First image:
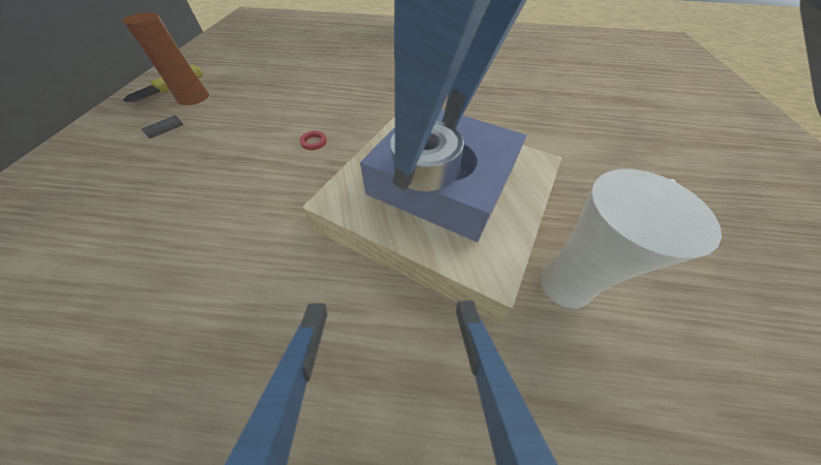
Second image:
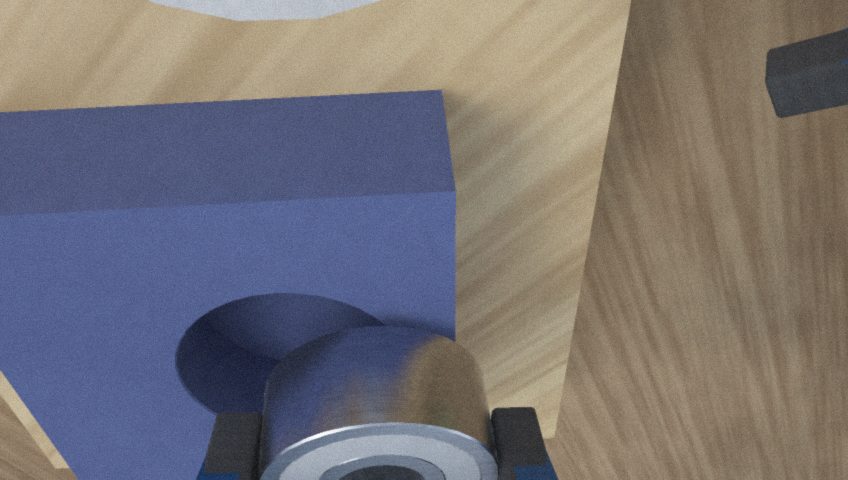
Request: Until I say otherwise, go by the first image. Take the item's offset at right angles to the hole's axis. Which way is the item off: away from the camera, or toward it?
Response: toward
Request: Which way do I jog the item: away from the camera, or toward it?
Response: away
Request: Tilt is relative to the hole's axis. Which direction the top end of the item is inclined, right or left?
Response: It is inclined to the left.
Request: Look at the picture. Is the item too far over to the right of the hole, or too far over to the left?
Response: left
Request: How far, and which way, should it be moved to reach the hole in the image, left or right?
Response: 10.9 mm right
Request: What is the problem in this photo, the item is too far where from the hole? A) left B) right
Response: A
